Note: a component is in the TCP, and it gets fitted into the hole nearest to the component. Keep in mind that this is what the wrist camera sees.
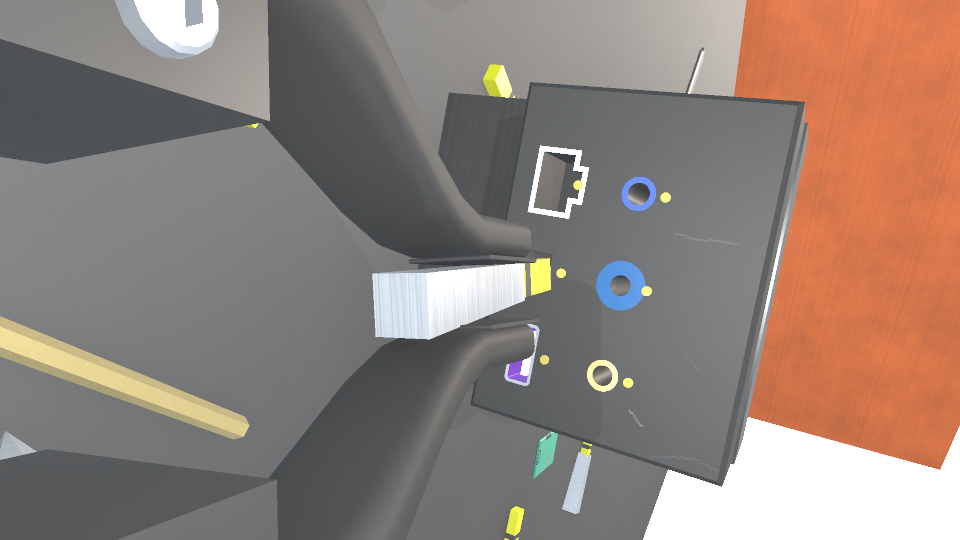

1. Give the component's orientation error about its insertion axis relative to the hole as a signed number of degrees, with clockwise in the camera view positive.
-12°

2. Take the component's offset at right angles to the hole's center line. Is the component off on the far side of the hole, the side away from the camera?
No

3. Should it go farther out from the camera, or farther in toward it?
Farther out from the camera, 6 mm.

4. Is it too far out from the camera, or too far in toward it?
Too far in toward the camera, 6 mm.

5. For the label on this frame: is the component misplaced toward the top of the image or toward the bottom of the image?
Bottom

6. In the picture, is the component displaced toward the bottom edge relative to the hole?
Yes

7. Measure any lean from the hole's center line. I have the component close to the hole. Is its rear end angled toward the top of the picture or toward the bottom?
Bottom
